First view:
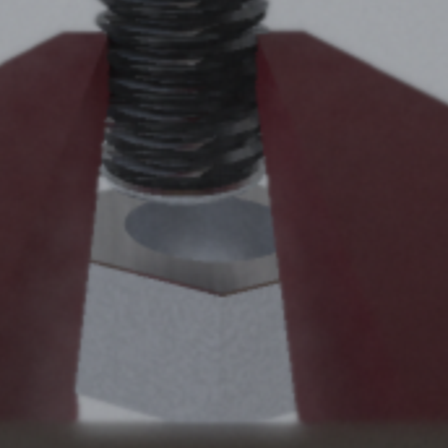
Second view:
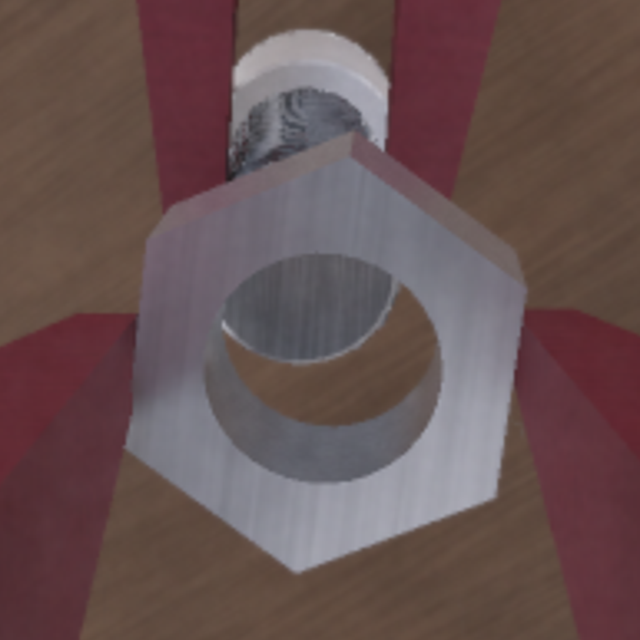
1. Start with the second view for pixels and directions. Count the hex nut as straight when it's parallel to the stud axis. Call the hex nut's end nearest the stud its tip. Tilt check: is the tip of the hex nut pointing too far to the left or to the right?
right
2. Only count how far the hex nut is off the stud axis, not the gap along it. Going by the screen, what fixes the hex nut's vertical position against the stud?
Bring it higher
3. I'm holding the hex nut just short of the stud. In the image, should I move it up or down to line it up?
up
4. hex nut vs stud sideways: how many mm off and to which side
2.9 mm, right
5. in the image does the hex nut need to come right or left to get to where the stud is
left
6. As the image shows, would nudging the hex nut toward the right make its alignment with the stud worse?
Yes
